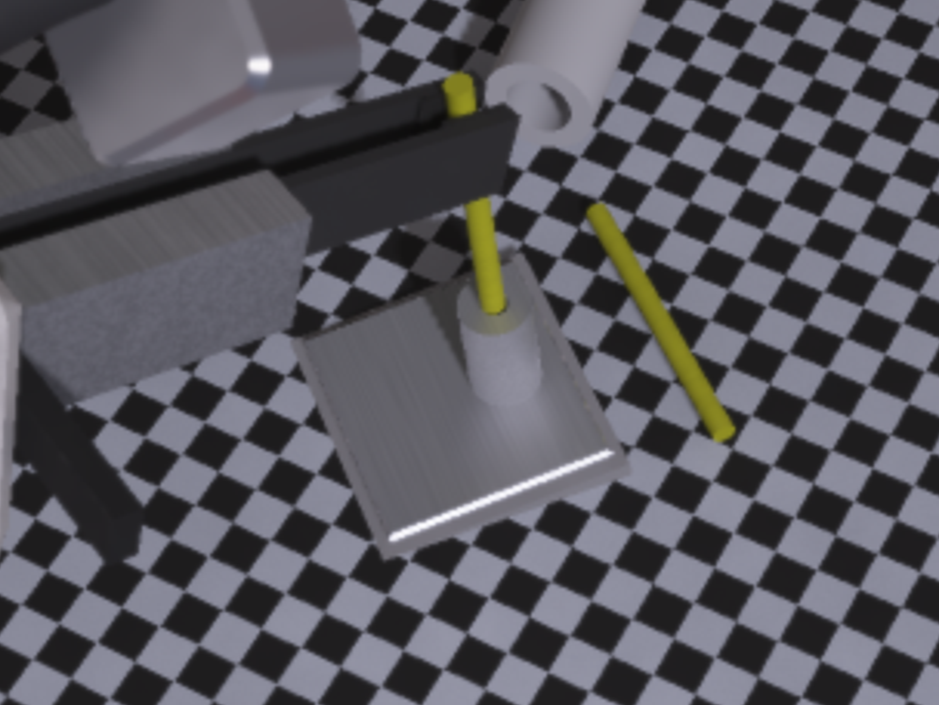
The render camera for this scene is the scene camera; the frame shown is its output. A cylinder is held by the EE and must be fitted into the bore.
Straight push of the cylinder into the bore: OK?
Yes. It's lined up and straight, so slide it straight in.
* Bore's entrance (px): [494, 304]
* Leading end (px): [492, 303]
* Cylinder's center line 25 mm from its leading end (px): [481, 229]
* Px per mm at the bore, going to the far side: 4.0
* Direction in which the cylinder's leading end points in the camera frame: [0.11, 0.45, 0.89]
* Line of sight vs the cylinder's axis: 36°
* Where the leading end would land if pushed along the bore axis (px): [492, 304]
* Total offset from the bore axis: 0.3 mm
